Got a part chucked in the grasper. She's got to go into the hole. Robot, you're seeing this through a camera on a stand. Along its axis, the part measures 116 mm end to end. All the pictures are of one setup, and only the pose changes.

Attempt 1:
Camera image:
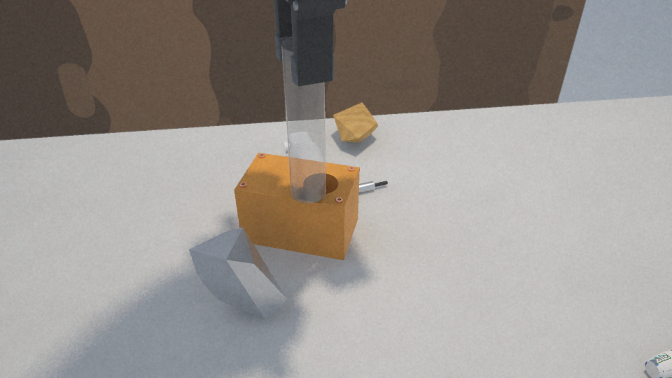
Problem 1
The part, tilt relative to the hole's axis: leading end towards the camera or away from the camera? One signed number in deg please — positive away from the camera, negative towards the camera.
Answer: 0

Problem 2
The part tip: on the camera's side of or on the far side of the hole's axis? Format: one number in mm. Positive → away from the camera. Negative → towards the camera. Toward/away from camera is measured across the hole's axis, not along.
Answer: -15
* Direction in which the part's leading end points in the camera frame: [0.00, 0.79, 0.61]

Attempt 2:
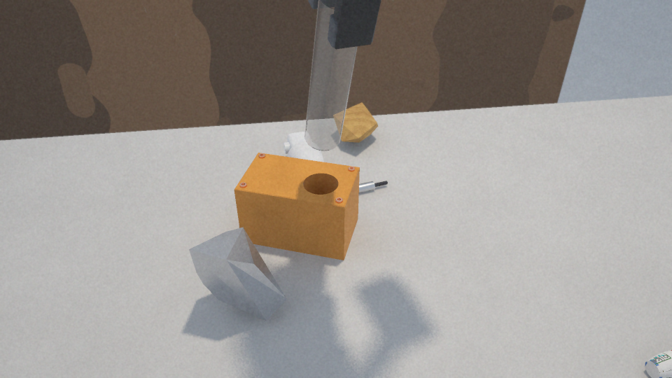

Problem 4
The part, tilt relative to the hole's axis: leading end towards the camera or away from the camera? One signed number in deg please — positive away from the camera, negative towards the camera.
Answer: +16

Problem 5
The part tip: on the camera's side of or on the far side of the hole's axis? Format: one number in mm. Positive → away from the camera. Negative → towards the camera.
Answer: 0
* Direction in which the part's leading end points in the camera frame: [-0.11, 0.60, 0.80]

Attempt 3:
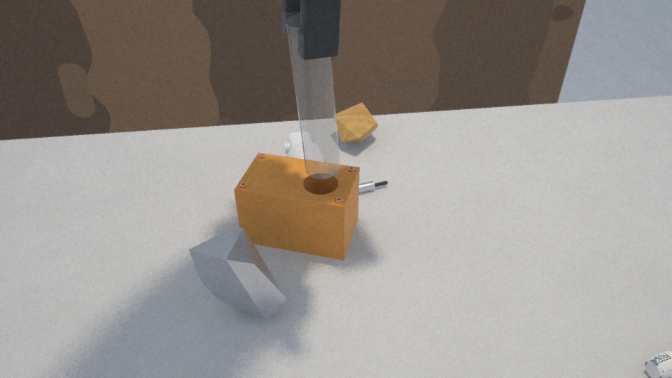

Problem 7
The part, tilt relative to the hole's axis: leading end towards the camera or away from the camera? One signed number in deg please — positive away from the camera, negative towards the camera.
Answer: +1

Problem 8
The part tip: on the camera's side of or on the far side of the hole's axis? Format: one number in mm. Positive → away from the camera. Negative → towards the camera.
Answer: +1
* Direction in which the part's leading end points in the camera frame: [0.07, 0.78, 0.62]
